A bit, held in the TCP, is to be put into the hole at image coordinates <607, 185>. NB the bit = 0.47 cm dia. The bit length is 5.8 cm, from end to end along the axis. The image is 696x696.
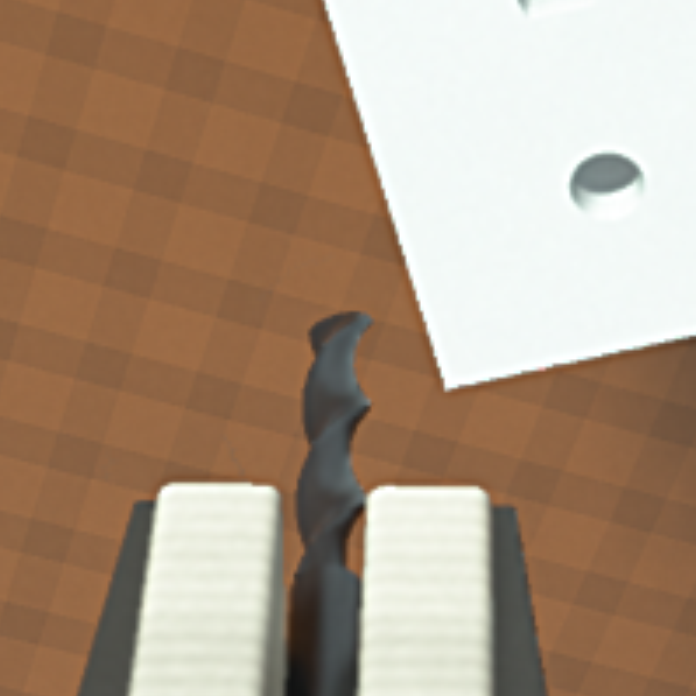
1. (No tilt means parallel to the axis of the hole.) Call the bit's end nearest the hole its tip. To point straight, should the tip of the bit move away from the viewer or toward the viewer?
toward
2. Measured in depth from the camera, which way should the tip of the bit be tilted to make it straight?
Toward the camera
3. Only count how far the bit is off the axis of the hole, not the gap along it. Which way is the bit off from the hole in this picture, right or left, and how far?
Left, 18.6 mm
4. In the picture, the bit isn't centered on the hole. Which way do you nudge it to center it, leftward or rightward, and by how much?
Rightward, 18.6 mm
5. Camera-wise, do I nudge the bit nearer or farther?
nearer
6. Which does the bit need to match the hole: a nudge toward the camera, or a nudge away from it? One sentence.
It needs a nudge toward the camera.
